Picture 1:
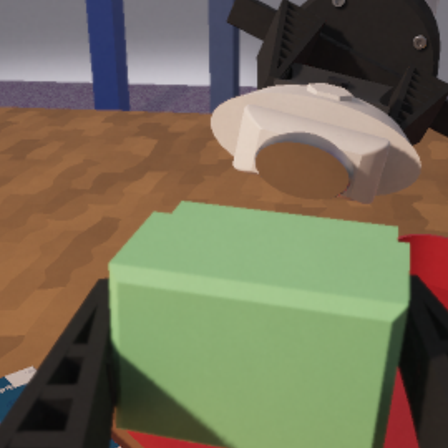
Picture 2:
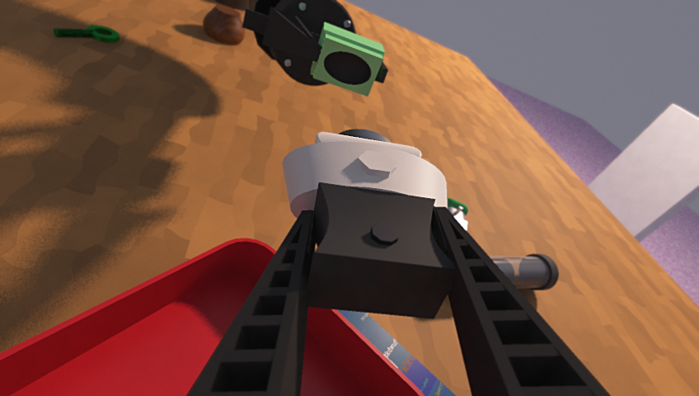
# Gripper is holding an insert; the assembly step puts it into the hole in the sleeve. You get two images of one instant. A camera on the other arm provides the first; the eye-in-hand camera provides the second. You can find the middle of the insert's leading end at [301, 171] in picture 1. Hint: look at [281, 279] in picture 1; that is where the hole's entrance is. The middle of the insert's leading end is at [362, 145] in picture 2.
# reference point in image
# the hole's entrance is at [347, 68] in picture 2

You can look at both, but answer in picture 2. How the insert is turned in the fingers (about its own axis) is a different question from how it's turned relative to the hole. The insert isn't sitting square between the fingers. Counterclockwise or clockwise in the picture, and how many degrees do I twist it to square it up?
Counterclockwise, 13°
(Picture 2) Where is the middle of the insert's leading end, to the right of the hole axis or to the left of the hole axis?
right
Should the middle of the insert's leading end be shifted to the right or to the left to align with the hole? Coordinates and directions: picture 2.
left
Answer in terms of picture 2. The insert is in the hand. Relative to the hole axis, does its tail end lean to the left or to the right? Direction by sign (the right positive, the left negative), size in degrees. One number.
0
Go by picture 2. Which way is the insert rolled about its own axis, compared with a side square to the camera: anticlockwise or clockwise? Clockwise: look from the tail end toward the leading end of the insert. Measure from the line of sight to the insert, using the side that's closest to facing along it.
clockwise
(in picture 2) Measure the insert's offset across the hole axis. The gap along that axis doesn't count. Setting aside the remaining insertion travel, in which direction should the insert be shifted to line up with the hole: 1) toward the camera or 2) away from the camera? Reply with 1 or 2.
1
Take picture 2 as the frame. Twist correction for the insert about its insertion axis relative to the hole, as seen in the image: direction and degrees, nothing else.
clockwise 9°
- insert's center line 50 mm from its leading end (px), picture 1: [326, 119]
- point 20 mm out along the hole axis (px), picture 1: [300, 230]
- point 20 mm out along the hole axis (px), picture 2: [348, 81]
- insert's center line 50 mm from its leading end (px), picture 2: [372, 230]
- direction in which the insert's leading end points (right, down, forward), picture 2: [-0.03, -0.60, 0.80]
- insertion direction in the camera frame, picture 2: [-0.03, -0.60, 0.80]
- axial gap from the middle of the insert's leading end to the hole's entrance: 70 mm
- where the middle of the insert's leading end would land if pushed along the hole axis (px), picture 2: [354, 82]
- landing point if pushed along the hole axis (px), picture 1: [240, 308]
